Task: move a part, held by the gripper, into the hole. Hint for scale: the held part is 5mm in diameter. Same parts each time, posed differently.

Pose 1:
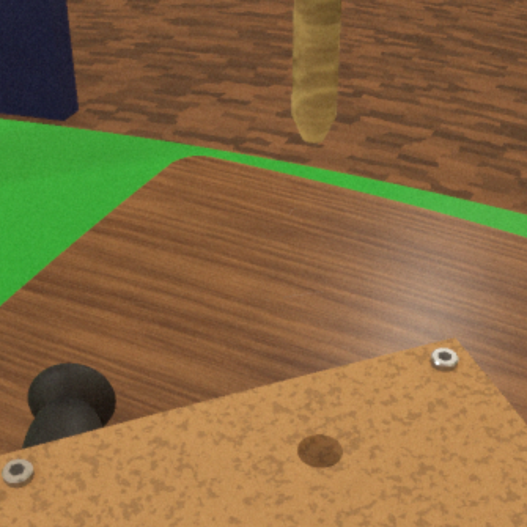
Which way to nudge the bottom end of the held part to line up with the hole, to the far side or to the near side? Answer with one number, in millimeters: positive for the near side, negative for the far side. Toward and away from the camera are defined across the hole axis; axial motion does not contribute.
5

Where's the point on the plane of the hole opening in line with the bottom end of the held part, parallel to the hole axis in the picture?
[301, 426]

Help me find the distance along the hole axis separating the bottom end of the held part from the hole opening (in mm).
47

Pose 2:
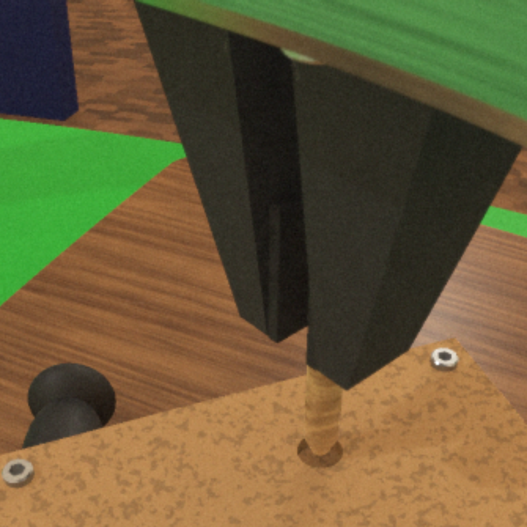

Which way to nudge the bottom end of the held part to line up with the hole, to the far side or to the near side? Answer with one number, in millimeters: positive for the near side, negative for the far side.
0

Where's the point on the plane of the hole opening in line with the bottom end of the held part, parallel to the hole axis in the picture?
[320, 450]

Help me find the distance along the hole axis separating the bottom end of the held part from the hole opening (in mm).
0

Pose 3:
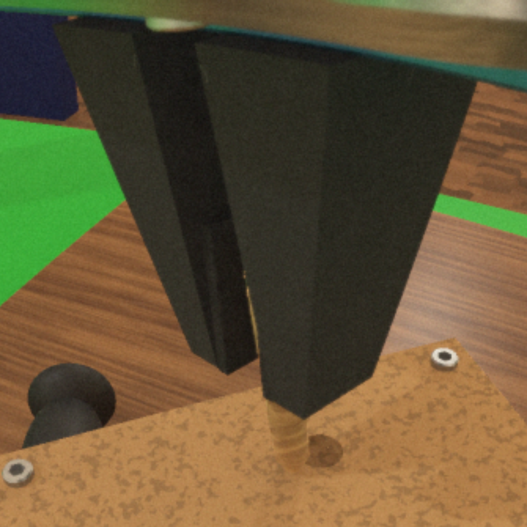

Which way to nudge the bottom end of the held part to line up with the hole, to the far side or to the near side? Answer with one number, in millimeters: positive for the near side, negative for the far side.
-3

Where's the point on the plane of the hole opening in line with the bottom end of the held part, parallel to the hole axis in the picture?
[293, 467]

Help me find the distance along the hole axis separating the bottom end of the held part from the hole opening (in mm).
0

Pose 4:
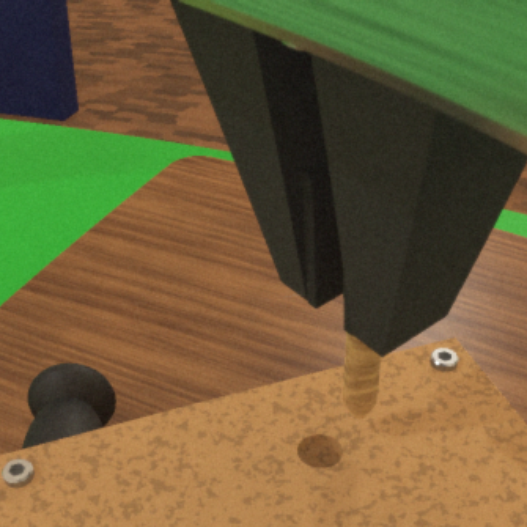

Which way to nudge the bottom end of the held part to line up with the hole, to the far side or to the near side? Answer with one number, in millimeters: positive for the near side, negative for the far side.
5

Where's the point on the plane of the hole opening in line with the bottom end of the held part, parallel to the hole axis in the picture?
[357, 430]

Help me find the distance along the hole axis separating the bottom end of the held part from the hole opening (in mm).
4

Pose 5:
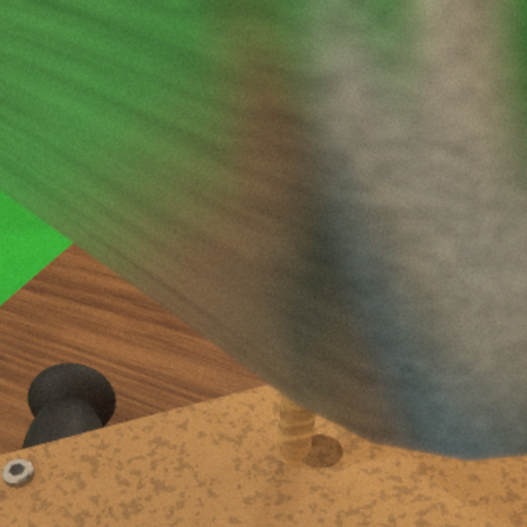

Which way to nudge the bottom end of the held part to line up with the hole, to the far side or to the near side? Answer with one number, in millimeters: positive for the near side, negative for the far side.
-2

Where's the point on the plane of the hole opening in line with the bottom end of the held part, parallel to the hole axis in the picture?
[291, 460]

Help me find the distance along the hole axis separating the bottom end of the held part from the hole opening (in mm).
0

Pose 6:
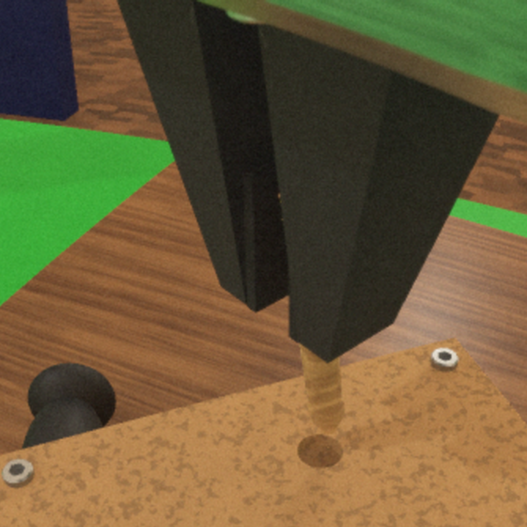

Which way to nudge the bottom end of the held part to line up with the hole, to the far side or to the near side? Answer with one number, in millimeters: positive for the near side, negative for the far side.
1

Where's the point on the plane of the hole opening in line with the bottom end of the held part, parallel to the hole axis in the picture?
[326, 445]

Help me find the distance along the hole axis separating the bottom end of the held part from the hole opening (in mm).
4

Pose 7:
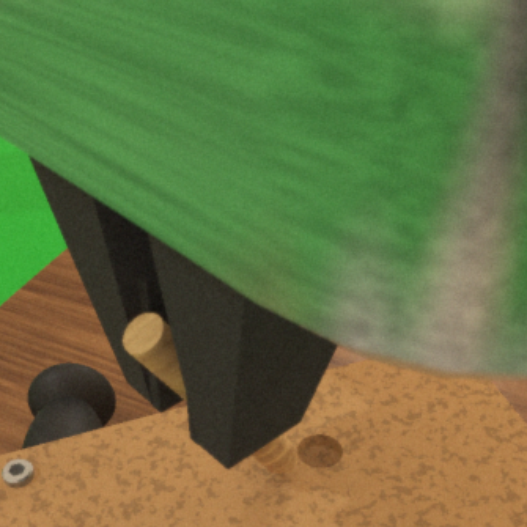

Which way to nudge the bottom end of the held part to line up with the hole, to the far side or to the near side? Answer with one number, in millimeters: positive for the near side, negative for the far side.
-4

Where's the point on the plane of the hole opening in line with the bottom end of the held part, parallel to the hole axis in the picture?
[288, 467]

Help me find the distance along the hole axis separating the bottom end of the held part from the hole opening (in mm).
1

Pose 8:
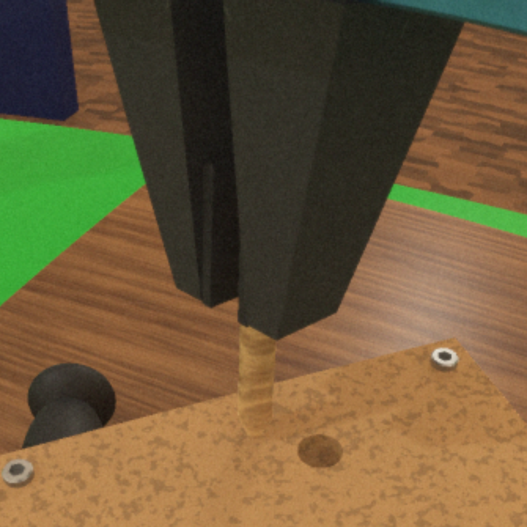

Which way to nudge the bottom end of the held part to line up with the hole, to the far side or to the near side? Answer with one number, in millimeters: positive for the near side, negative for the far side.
3

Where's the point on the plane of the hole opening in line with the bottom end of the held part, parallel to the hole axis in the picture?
[254, 434]

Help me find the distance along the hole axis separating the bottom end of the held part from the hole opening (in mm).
1
